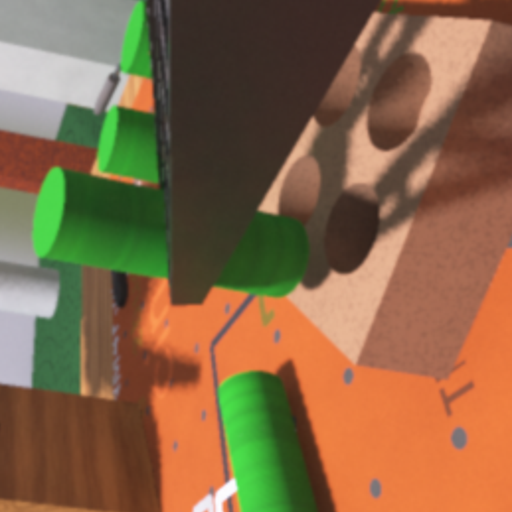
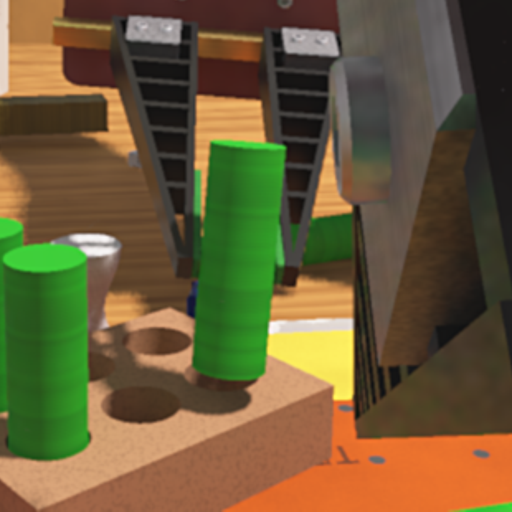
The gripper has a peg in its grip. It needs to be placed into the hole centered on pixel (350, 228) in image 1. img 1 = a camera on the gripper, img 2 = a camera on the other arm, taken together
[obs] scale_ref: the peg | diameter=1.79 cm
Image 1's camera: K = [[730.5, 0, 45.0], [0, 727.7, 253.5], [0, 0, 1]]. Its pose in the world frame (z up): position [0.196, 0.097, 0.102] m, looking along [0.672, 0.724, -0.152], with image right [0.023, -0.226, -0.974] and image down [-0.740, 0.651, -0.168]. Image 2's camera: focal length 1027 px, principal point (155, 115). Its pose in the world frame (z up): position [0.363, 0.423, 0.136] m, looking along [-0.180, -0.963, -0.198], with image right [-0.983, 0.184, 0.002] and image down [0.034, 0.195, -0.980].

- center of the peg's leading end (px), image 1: (282, 257)
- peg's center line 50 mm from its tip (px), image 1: (67, 215)
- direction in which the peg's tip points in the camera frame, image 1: [0.94, 0.17, 0.30]
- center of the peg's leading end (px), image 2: (228, 367)
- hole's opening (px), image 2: (221, 374)
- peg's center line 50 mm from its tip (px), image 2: (246, 161)
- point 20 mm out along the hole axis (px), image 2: (222, 299)
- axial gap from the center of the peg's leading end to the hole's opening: 8.1 mm
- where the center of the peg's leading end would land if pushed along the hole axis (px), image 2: (227, 398)
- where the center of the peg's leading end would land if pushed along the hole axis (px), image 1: (316, 263)
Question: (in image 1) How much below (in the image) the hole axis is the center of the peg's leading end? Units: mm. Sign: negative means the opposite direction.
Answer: 8.6
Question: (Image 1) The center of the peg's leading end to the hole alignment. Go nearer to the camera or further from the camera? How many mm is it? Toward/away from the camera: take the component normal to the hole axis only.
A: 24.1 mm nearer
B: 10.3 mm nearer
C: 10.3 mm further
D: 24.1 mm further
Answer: B
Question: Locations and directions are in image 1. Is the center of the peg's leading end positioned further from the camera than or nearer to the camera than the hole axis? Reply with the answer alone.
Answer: further
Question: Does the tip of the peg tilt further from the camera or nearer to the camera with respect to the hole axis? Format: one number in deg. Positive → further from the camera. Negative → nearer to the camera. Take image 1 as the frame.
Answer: 9
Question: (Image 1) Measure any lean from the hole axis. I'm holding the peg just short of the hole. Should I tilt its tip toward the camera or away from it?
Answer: Toward the camera.
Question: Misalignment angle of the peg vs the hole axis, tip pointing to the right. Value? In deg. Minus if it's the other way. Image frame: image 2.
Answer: -4
